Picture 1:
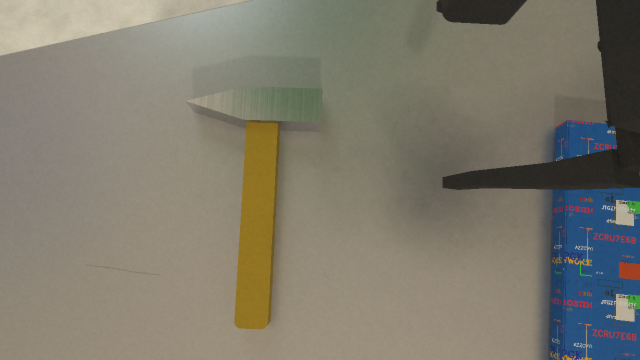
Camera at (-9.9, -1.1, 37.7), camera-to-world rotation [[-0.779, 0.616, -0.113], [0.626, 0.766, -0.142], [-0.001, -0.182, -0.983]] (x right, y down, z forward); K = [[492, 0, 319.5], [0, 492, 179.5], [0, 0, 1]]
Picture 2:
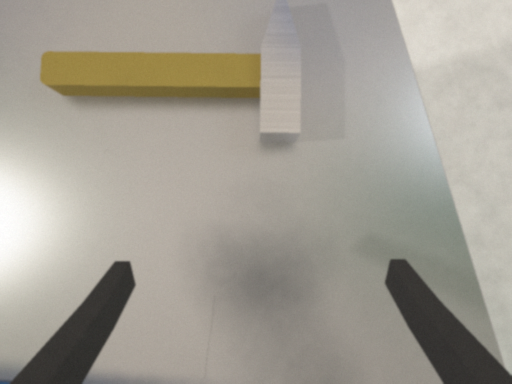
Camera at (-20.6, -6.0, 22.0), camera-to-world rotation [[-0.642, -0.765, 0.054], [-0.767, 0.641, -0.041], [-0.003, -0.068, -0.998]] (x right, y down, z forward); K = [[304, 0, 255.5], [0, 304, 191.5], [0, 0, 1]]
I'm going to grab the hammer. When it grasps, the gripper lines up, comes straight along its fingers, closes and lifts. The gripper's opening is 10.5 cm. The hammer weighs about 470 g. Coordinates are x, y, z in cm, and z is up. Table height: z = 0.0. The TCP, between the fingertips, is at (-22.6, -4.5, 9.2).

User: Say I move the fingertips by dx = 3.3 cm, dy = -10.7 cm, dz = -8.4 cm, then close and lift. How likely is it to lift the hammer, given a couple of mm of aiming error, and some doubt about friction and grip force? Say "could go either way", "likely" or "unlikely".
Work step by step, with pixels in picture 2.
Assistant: Open fingertips: (270, 116) and (418, 114)
Their height above the table: 0.8 cm
Way in: a finger hits the hammer at (272, 132).
Answer: unlikely

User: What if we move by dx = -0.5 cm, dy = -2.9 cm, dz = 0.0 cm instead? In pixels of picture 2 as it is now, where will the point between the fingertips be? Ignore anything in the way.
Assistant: (321, 237)
